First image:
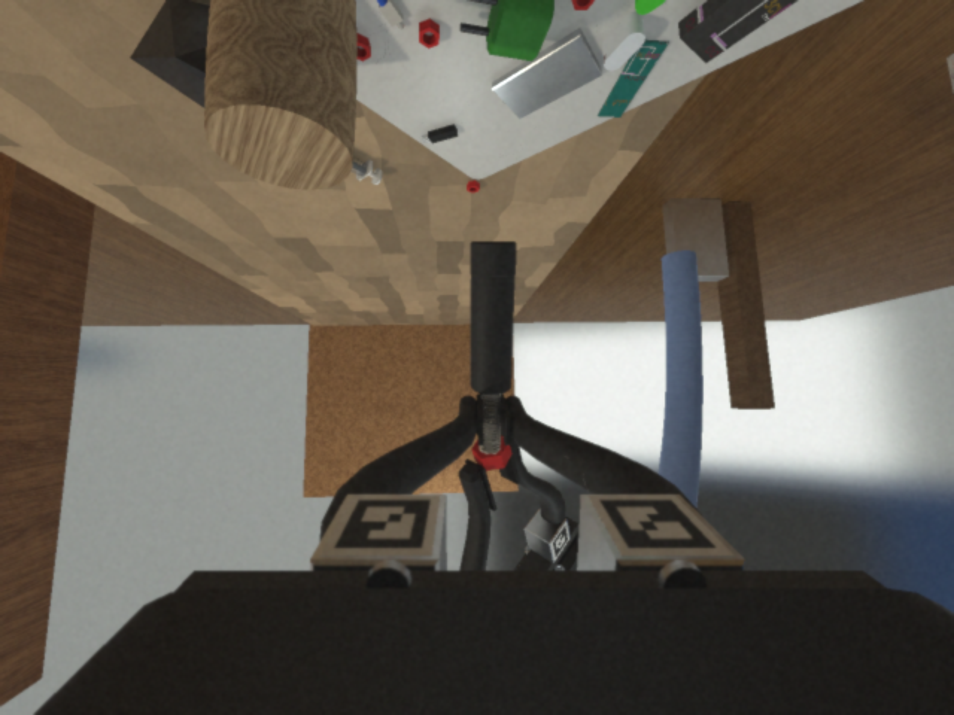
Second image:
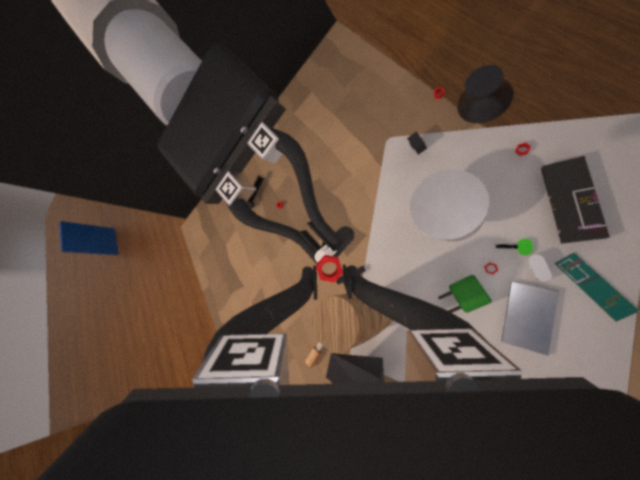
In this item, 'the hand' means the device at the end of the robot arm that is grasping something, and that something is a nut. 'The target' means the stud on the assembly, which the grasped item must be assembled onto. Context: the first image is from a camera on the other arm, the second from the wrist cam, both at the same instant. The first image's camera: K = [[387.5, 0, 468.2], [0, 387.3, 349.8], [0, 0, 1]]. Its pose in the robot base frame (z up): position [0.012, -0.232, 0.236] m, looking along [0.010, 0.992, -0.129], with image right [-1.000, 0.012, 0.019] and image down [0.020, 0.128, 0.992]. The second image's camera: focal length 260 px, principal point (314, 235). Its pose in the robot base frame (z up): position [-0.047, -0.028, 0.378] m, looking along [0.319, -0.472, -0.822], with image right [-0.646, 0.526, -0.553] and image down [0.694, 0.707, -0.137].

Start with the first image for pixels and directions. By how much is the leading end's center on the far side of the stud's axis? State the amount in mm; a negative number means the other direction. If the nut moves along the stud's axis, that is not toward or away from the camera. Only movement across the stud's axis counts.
6.5

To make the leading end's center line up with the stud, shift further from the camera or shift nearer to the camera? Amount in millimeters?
6.5 mm nearer

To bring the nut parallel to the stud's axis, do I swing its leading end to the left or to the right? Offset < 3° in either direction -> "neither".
right

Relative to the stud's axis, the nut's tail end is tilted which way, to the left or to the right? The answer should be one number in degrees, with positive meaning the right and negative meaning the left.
12.4

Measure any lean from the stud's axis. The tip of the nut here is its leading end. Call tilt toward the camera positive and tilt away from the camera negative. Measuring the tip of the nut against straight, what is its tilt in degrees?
+13.3°

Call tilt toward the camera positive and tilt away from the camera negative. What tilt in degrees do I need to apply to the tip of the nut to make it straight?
-13.3°
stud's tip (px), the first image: (489, 448)
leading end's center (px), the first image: (489, 444)
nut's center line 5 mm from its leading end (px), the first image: (492, 454)
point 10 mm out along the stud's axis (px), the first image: (489, 472)
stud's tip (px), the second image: (321, 257)
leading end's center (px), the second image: (328, 266)
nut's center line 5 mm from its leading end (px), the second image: (329, 269)
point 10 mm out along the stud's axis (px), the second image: (315, 262)
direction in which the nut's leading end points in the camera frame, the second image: [-0.01, -0.16, 0.99]
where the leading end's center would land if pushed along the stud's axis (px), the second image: (329, 265)
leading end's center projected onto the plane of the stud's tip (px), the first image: (489, 439)

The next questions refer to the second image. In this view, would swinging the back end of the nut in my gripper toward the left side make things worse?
No

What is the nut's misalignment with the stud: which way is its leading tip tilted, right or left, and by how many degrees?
Left, 18.1 degrees
